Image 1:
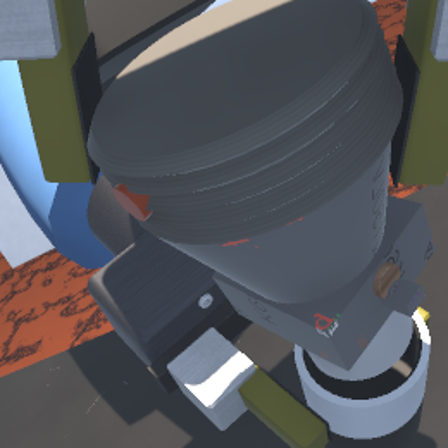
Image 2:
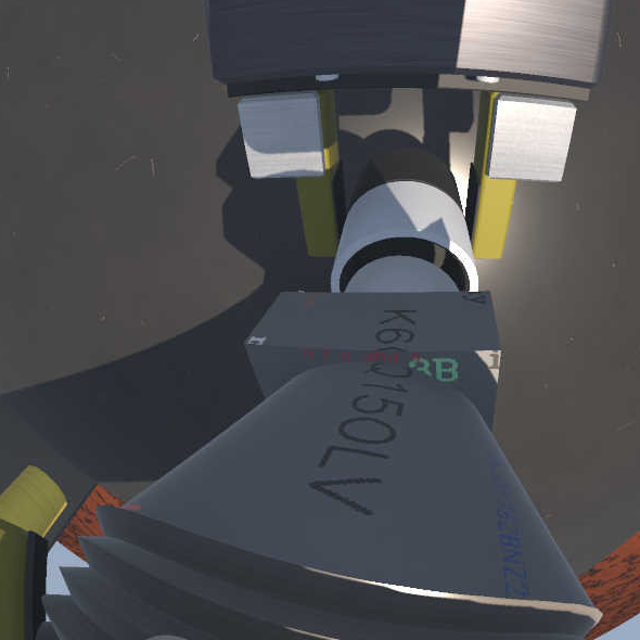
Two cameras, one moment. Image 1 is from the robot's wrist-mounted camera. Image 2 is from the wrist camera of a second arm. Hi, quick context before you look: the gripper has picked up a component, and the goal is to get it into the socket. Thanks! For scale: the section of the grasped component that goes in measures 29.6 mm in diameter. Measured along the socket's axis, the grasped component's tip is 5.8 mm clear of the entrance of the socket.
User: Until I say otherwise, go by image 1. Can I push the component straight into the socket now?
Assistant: Not yet. Swing the component's tail end 13 degrees right and 5 degrees towards the camera, pivoting on its tip. Then guide it straight in.
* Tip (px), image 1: [361, 335]
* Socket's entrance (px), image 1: [361, 344]
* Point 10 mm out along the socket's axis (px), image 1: [360, 327]
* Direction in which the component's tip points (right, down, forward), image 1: [0.41, 0.71, 0.58]
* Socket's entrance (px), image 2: [404, 290]
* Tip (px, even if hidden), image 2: [403, 307]
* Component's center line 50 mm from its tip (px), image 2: [365, 485]
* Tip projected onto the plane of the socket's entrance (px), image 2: [403, 291]
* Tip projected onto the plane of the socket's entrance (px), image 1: [362, 345]
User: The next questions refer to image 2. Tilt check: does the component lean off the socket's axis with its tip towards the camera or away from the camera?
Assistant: Away
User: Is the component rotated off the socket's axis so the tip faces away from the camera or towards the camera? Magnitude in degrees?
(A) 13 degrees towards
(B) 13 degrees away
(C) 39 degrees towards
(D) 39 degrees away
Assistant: B
